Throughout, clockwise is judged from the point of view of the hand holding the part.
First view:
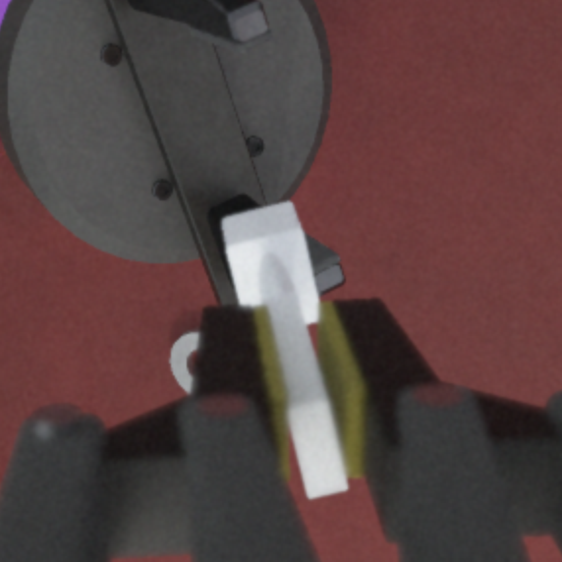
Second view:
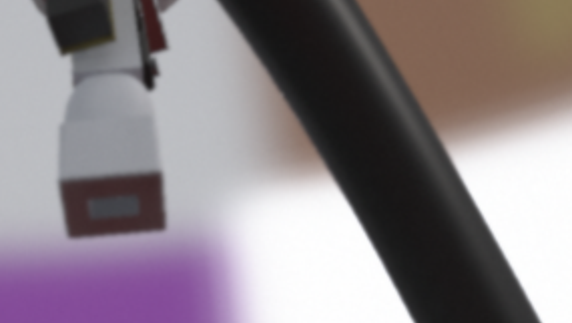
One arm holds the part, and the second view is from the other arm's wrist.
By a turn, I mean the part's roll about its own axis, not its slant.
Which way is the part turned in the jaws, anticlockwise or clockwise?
anticlockwise
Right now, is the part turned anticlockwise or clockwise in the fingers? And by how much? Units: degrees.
anticlockwise, 12°
